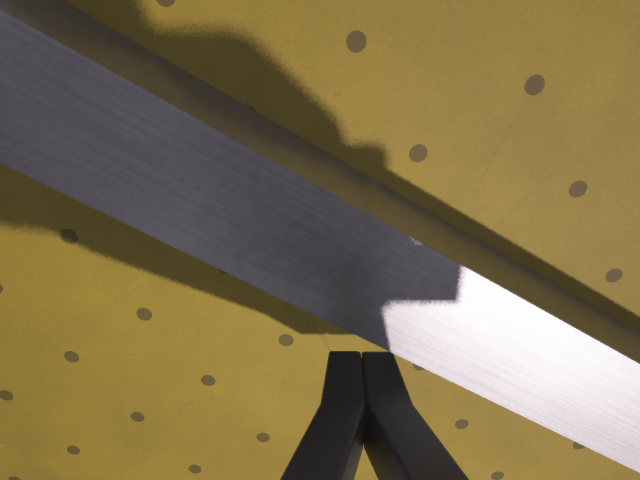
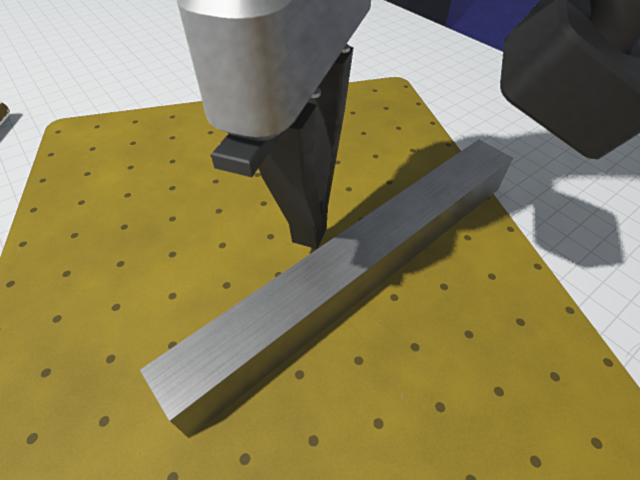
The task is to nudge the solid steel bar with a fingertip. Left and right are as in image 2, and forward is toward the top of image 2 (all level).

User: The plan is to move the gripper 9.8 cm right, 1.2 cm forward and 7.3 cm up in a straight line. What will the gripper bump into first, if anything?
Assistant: The solid steel bar
